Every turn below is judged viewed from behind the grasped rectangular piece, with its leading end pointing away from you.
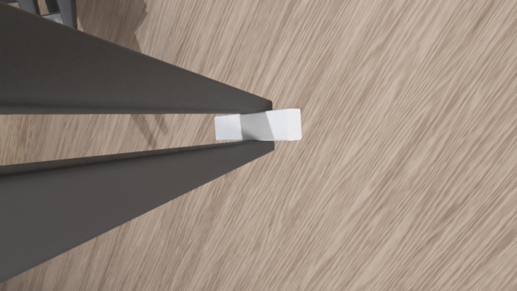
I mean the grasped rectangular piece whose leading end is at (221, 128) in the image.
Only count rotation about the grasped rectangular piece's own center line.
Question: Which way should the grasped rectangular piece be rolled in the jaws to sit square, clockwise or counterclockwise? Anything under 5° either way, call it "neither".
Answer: neither
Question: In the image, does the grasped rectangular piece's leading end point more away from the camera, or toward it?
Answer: Away
